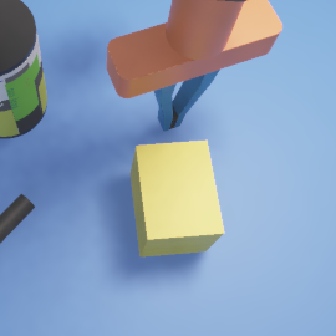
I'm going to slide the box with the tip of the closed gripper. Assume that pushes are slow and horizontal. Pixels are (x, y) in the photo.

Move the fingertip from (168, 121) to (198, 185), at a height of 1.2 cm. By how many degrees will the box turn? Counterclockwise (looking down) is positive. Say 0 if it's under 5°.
-20
